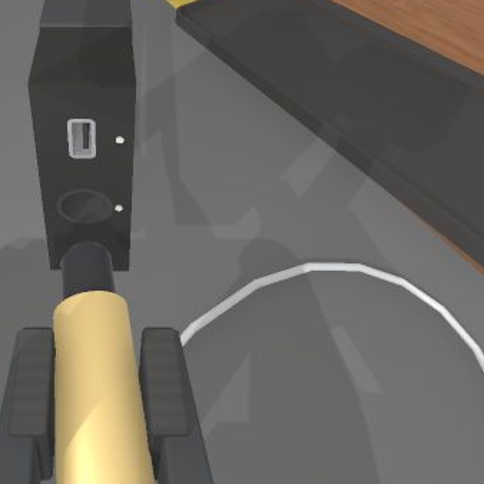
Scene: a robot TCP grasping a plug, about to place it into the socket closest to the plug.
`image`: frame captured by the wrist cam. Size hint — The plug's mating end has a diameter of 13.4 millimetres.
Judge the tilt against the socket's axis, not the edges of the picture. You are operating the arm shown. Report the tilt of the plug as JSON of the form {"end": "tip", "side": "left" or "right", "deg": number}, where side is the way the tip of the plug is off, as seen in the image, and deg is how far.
{"end": "tip", "side": "left", "deg": 7}

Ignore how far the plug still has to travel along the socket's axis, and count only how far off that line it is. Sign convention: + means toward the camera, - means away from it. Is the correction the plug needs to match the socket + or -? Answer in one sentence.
The correction is +.

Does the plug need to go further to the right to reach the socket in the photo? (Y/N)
N

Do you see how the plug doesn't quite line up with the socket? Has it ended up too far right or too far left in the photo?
It's ended up too far right.

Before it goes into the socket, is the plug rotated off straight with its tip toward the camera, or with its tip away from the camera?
It's rotated with its tip away from the camera.
